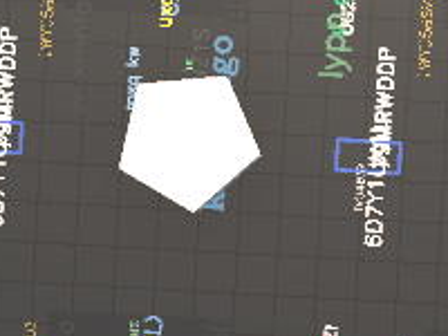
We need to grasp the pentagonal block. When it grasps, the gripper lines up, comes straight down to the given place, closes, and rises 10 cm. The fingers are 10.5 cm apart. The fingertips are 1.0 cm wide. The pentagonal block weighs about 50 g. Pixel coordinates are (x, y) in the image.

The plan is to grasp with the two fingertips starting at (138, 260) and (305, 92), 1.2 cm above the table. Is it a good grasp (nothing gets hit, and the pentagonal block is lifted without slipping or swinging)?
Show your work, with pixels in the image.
Way in: clear.
The fingers overlap it by 1.1 cm from their tips.
Width at the pads: 4.4 cm
Once gripped, the pads press on it about 20° from head-on.
Weight: about 50 g
Center of mass: (189, 139), 2.3 cm horizontally from the middle of where it's gripped
The pads can hold that.
Answer: Yes.
